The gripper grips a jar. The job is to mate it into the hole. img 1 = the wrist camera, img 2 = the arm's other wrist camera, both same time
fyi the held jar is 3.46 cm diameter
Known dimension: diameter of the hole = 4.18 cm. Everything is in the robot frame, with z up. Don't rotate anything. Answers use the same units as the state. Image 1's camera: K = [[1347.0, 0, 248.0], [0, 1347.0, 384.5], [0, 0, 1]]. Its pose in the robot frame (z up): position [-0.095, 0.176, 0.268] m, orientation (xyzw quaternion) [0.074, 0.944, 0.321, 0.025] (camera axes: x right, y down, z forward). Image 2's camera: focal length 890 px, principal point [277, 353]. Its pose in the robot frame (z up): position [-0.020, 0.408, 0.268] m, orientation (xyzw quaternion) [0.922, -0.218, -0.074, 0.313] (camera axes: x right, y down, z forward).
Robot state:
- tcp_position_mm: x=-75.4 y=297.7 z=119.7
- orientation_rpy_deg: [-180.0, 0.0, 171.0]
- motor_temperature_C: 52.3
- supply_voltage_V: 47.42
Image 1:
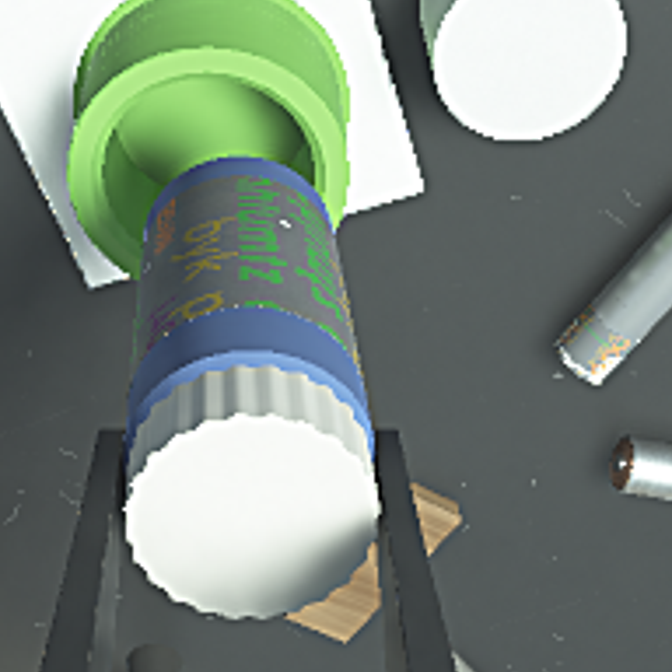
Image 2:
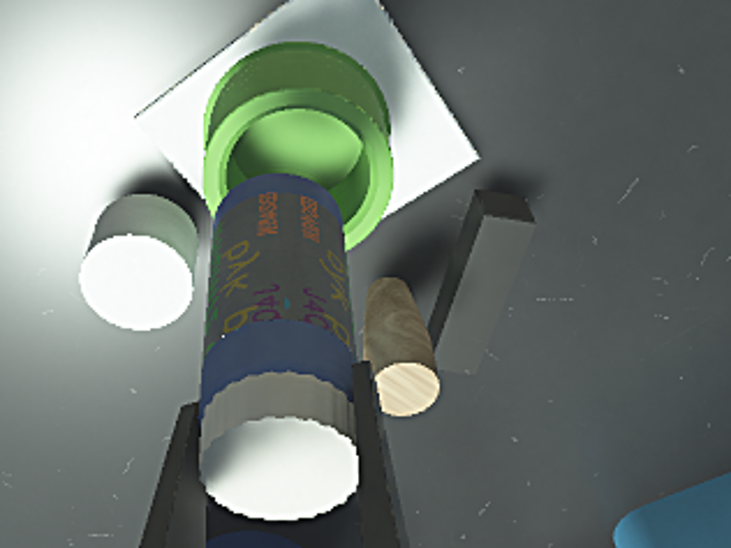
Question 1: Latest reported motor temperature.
52.3 C
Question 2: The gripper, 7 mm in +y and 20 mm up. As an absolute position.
x=-75.4 y=304.7 z=139.7
